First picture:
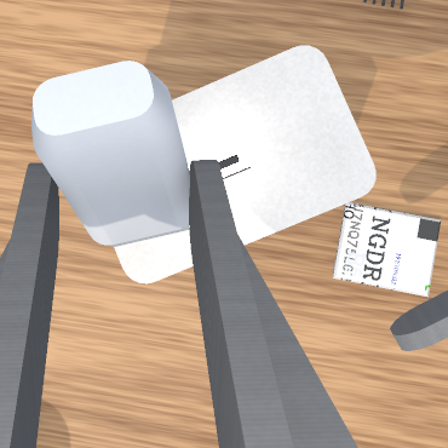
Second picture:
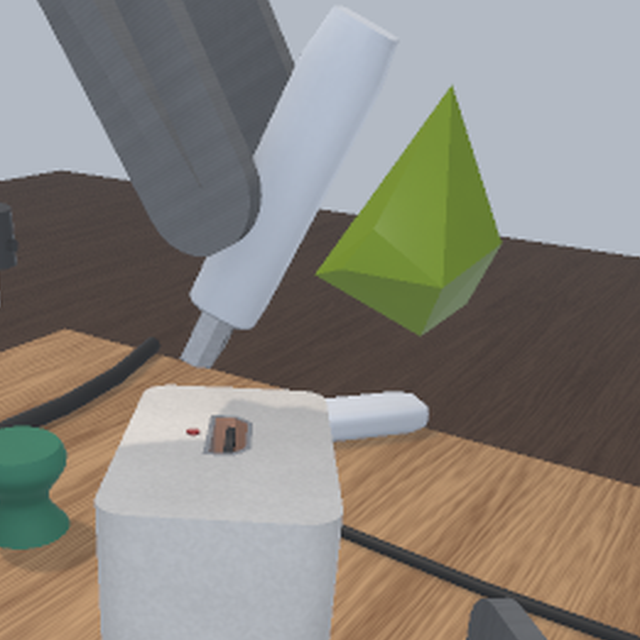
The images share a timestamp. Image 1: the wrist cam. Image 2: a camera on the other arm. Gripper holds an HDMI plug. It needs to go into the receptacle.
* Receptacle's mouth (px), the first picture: [210, 170]
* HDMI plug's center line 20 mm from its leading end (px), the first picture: [130, 184]
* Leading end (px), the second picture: [204, 351]

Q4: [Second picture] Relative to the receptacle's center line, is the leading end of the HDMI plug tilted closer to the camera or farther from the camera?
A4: Farther

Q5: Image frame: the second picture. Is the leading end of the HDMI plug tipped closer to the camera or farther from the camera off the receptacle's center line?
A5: Farther
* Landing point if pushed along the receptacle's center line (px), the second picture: [203, 403]

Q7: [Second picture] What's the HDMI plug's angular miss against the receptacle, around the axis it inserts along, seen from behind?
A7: 9 degrees clockwise
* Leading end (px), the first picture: [149, 227]
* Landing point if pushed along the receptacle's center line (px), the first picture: [154, 222]

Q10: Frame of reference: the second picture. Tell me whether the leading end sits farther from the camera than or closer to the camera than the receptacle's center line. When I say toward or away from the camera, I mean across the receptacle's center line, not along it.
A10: Farther

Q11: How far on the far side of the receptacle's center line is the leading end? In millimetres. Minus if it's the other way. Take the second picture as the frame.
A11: 14
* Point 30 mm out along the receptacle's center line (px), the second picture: [236, 218]

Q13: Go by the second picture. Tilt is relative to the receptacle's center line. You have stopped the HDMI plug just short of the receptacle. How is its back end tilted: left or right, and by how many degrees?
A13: Right, 24°

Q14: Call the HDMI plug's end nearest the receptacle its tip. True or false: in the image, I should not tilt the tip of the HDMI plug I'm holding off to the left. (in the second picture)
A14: True
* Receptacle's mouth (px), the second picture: [229, 434]
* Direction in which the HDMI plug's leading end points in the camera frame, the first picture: [0.14, 0.47, 0.87]
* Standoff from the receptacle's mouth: 9 mm
